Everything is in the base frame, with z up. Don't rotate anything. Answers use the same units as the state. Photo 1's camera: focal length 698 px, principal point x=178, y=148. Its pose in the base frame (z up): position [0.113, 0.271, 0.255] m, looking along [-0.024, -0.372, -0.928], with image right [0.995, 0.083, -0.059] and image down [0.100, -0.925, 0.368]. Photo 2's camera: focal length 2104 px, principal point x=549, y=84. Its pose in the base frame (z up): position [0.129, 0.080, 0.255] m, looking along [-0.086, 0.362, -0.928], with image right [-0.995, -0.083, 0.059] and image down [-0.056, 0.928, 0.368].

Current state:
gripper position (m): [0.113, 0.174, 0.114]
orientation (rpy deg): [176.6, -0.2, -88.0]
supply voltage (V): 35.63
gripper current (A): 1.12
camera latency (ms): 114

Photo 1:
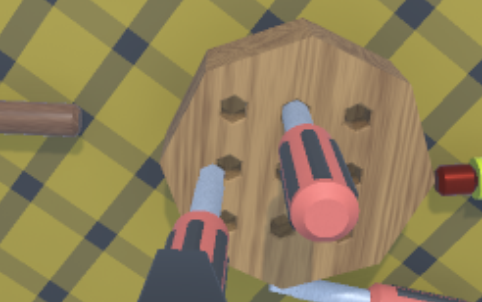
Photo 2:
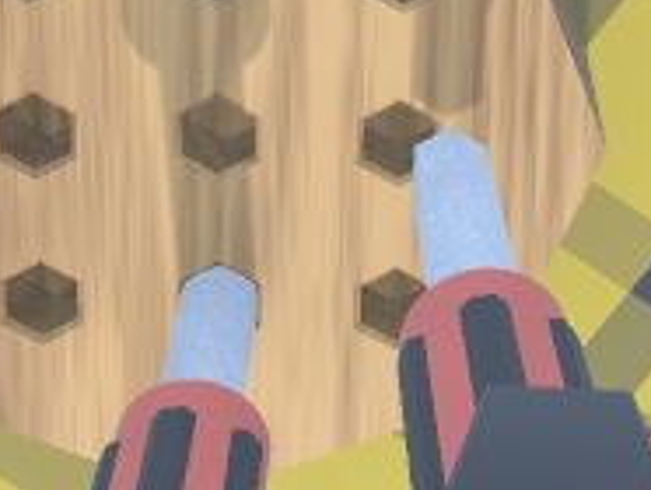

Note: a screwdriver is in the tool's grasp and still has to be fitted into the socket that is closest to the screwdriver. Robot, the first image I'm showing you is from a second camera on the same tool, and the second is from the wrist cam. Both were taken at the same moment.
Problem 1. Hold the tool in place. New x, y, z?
[0.113, 0.174, 0.114]
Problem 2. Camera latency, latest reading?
114 ms
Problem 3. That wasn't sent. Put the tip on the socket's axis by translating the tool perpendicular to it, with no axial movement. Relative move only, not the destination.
[0.006, 0.000, 0.000]
